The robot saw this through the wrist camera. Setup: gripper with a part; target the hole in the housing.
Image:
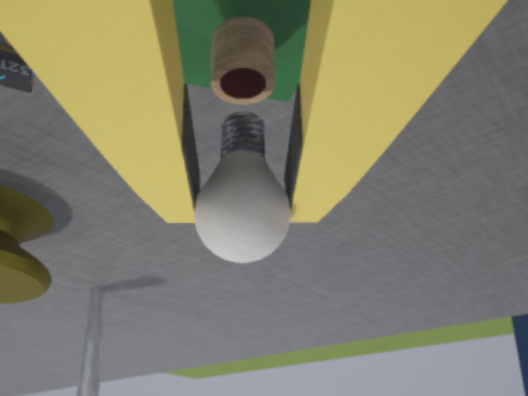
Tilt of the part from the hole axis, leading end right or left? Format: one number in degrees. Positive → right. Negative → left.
1
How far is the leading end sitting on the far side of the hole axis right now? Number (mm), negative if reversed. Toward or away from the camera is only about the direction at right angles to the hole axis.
2.0
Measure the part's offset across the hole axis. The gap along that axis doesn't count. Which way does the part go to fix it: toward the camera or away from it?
Toward the camera, 2.0 mm.
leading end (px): [243, 124]
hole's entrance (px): [243, 84]
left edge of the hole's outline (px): [219, 84]
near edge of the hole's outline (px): [242, 67]
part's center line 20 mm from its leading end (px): [242, 192]
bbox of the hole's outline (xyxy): [219, 67, 266, 99]
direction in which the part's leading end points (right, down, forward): [0.01, -0.94, 0.34]
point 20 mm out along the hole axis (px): [243, 148]
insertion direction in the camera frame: [0.00, -0.94, 0.34]
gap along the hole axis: 11.3 mm
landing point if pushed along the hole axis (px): [242, 89]
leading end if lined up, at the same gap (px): [243, 119]
